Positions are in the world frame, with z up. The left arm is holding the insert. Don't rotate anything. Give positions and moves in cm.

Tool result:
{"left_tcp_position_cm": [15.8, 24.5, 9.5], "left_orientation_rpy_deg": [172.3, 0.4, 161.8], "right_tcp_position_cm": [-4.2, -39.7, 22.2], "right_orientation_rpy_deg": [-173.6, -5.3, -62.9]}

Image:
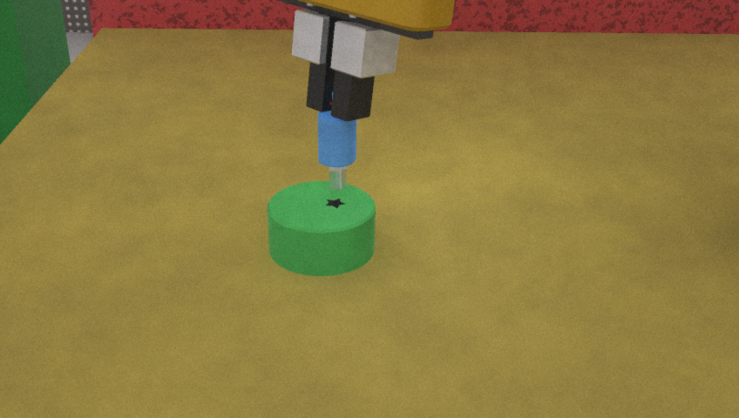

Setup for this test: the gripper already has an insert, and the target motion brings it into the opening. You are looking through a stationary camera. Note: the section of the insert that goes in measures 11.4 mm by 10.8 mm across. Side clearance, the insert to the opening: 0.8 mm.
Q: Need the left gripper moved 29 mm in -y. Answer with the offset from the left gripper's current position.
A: [0.0, -2.9, 0.0]
